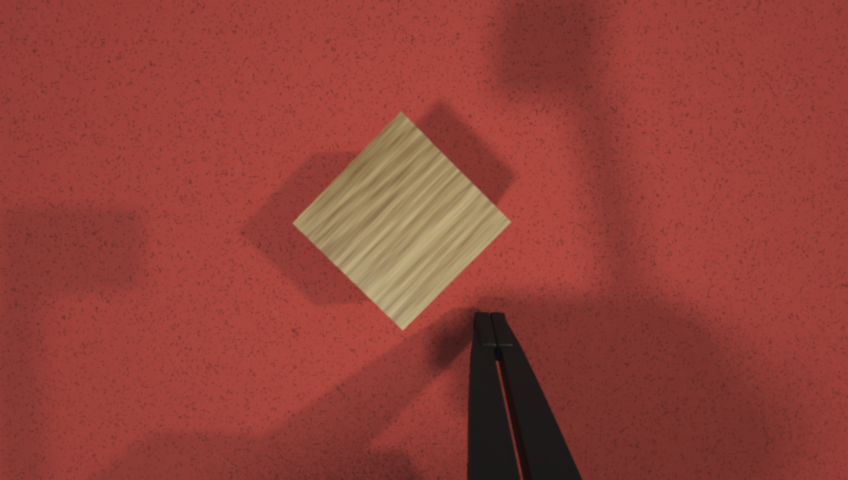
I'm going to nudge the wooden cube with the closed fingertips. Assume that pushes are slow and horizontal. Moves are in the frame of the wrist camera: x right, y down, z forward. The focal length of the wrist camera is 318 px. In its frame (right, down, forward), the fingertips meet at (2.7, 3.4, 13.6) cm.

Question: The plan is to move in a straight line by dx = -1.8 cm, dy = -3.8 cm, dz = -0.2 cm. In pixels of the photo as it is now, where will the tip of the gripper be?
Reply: (447, 229)

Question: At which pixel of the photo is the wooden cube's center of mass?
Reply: (406, 223)

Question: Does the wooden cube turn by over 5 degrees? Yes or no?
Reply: Yes

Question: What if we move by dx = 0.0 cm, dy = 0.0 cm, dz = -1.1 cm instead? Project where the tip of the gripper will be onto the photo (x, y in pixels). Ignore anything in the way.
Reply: (494, 326)

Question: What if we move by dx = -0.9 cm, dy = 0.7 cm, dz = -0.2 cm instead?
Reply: (466, 337)

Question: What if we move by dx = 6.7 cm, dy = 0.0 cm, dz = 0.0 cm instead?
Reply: (644, 319)
